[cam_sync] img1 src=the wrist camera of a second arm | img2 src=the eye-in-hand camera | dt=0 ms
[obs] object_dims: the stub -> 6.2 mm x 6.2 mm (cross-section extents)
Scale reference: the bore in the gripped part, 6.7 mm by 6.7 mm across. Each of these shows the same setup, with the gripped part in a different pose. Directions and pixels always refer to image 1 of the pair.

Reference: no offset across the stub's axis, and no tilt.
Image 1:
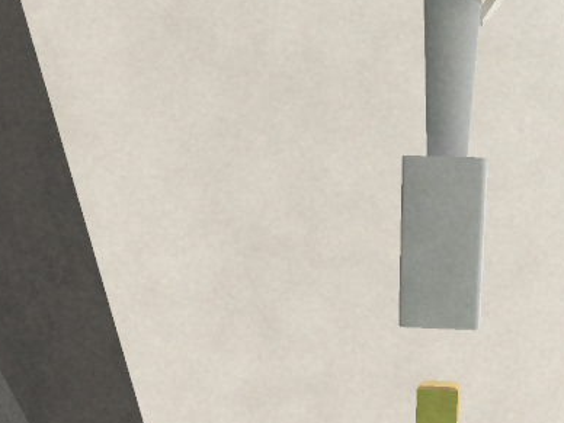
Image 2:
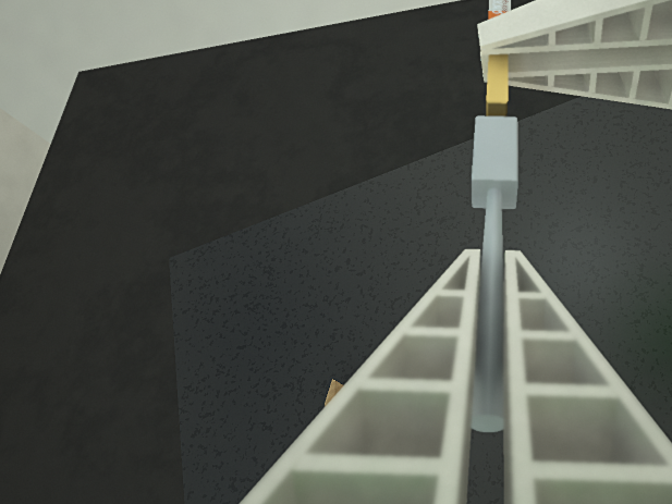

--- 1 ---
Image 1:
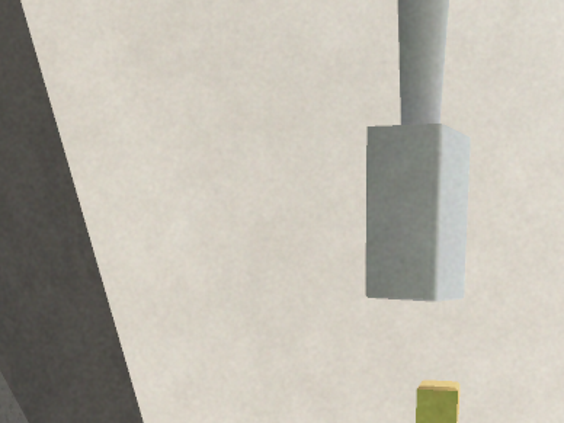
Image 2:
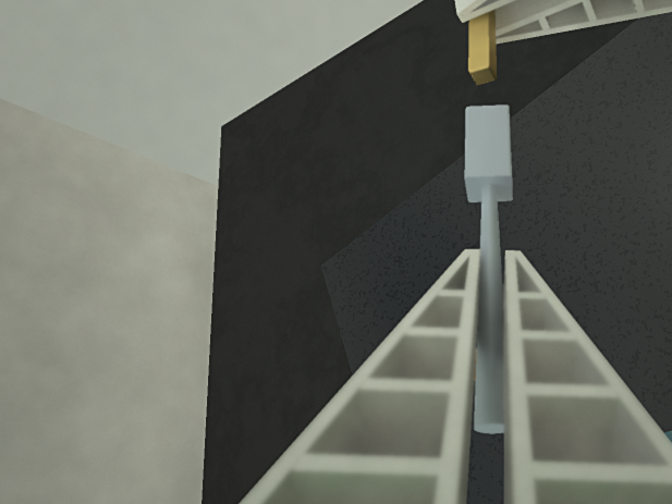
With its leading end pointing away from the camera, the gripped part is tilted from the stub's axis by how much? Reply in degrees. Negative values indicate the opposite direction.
0
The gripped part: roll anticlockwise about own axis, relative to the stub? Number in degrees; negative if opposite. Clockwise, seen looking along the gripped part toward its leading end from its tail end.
-18

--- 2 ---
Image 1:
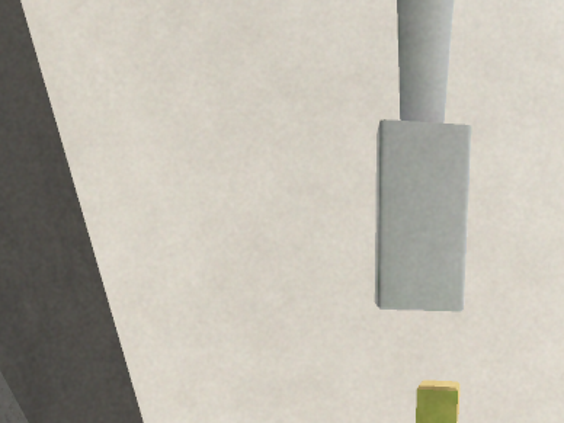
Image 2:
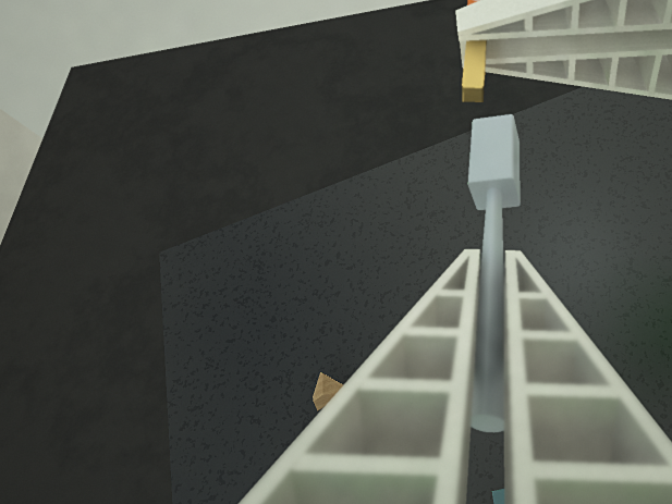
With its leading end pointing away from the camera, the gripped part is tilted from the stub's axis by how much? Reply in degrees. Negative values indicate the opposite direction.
0
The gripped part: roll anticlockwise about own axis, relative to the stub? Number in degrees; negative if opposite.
12

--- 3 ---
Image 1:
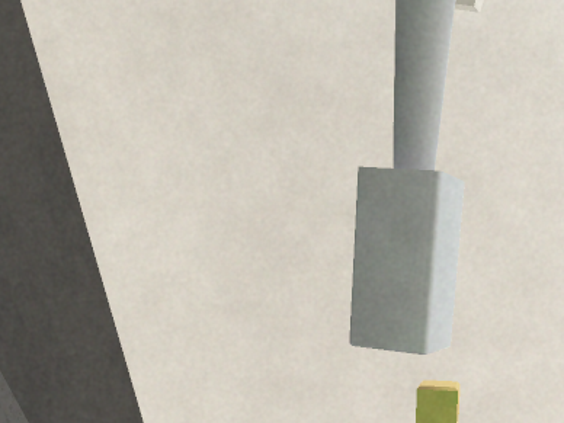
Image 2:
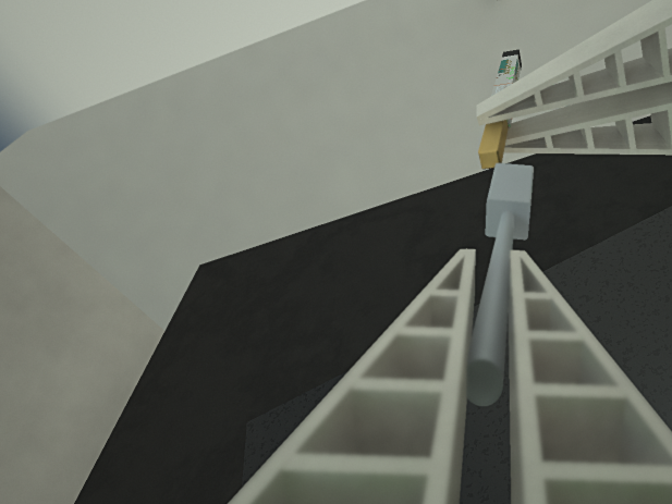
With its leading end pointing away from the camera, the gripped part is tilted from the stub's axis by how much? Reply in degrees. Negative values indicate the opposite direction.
0
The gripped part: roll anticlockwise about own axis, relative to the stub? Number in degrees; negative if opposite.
-13
